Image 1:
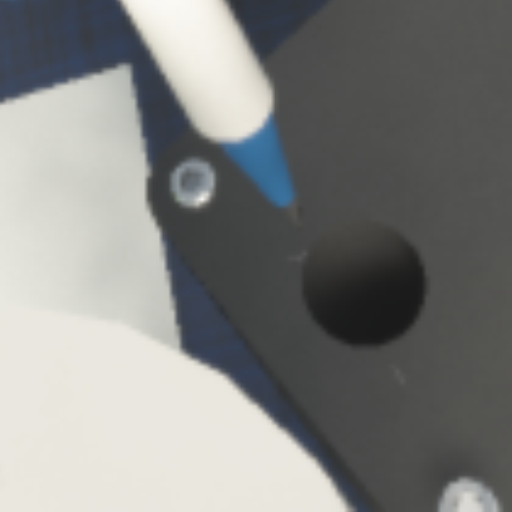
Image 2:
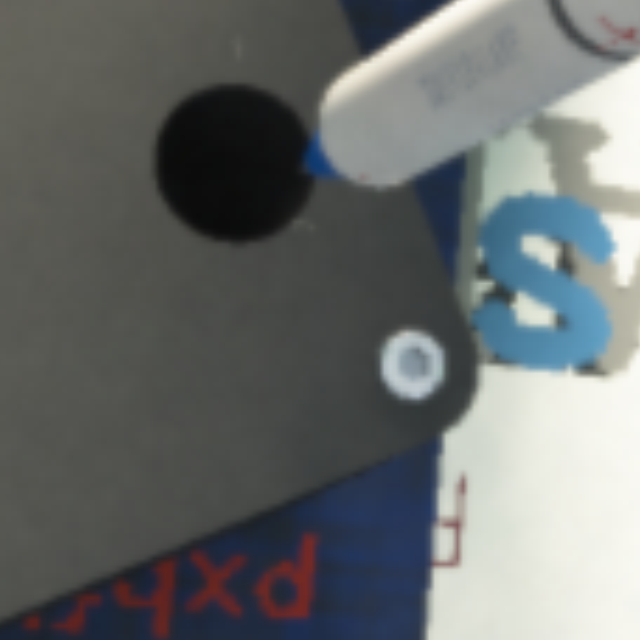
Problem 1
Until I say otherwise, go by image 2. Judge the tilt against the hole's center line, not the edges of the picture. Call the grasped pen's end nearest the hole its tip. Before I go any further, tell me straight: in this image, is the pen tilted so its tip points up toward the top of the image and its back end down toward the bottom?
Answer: Yes

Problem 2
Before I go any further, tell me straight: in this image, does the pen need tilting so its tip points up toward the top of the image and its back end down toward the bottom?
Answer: No

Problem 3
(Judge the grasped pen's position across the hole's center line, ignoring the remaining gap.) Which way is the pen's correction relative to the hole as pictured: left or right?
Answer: Left

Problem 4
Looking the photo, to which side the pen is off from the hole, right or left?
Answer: Right

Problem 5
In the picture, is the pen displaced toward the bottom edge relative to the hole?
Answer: Yes

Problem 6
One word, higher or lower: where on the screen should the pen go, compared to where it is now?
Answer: higher

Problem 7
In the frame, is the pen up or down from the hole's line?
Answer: It's down from the line in the frame.
